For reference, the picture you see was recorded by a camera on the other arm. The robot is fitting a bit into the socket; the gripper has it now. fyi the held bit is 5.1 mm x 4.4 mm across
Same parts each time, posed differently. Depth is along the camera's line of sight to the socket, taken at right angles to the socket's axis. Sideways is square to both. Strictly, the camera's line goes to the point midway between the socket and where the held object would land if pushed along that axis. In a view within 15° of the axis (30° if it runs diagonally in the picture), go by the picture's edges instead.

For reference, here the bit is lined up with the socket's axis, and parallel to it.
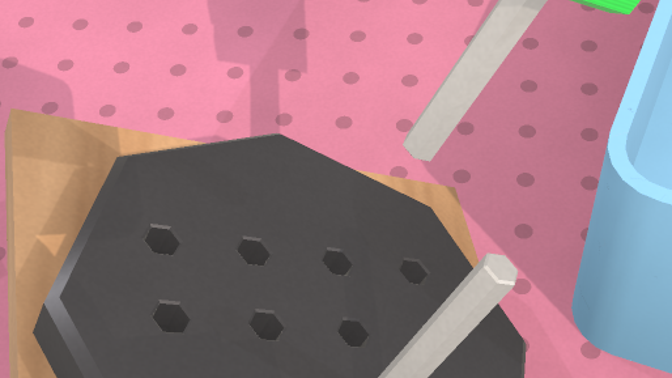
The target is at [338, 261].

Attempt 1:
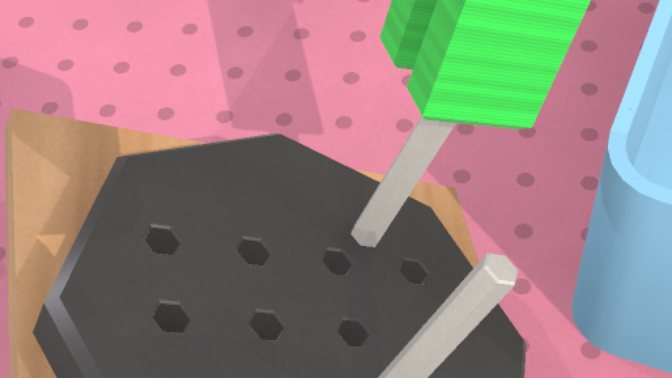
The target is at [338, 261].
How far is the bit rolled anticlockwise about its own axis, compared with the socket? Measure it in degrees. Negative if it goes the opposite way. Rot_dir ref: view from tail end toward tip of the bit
0

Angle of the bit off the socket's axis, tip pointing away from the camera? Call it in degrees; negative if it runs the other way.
2

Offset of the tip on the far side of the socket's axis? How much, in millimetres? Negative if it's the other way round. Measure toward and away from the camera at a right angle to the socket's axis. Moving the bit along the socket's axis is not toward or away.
6.8

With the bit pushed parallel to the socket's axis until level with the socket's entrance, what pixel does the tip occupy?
[360, 242]

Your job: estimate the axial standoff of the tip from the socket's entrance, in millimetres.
1.4

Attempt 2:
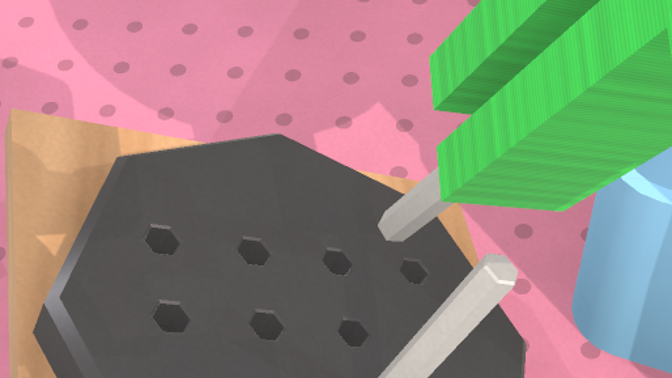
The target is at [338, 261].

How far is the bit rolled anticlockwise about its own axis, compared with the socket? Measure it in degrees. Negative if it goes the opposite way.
0

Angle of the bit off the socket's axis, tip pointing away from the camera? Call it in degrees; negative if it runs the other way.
20

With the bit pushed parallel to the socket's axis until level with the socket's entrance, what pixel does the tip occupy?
[357, 275]

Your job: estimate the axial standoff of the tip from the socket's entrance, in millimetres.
12.2

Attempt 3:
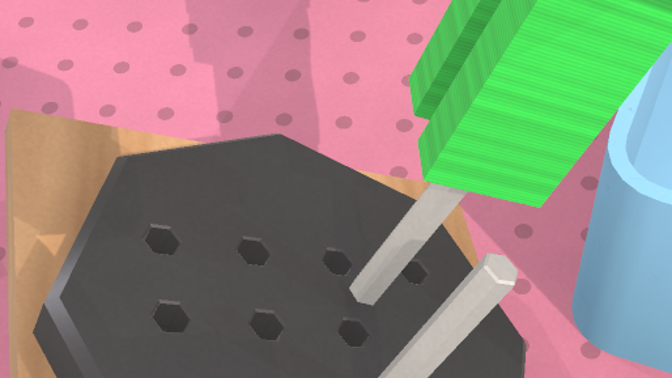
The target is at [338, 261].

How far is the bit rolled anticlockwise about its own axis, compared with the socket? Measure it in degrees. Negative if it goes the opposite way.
-8

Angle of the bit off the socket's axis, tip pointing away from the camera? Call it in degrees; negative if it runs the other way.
1

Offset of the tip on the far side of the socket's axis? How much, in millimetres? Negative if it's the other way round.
-5.1

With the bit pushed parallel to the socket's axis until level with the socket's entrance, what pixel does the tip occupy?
[355, 302]

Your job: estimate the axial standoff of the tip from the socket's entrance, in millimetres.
2.7

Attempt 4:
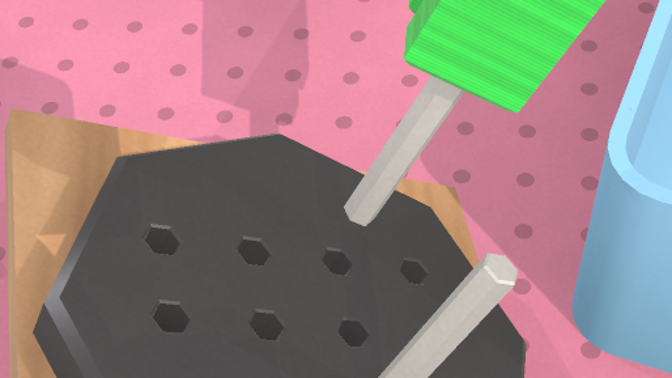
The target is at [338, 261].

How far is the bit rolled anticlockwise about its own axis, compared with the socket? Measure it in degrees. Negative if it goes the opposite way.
-18

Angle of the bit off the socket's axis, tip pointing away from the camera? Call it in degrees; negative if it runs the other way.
0

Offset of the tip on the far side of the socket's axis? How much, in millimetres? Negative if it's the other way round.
2.5

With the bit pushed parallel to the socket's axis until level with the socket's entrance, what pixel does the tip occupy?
[335, 246]

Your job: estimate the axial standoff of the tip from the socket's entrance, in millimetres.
8.2

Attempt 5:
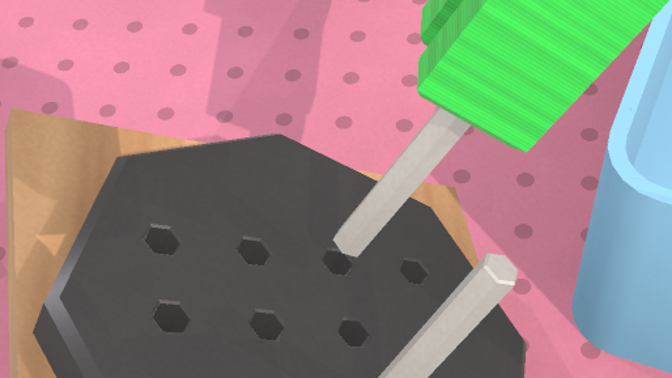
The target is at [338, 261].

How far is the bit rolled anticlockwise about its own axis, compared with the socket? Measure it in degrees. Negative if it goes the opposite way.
-4

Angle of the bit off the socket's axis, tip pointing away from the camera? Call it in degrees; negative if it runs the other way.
-4

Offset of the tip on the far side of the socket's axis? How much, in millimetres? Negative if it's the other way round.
-3.9

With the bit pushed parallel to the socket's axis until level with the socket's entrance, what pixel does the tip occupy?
[326, 274]

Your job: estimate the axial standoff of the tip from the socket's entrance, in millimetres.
7.6

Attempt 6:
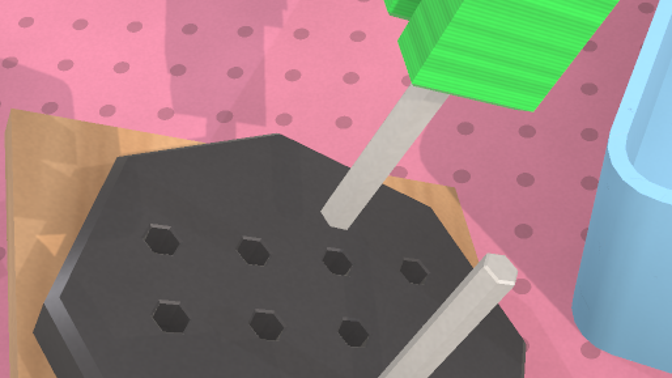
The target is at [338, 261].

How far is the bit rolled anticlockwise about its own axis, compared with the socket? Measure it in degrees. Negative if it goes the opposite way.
-5

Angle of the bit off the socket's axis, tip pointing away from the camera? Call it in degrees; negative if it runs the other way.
3

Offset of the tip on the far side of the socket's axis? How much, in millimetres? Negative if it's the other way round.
-8.6

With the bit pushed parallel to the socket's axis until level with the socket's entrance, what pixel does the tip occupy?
[294, 279]

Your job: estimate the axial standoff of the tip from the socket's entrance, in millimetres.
15.2

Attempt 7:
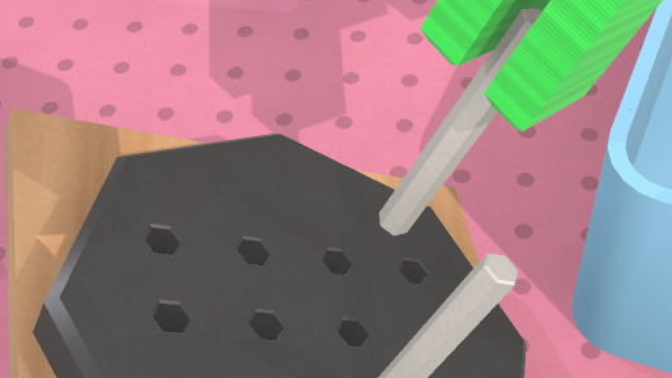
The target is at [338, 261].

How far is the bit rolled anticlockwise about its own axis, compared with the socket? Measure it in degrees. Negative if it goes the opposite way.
21

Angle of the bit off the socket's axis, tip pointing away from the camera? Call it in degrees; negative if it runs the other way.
2

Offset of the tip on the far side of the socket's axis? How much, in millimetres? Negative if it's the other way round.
2.2

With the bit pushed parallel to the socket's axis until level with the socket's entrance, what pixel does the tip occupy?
[361, 266]

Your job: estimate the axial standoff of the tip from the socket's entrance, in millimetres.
10.9
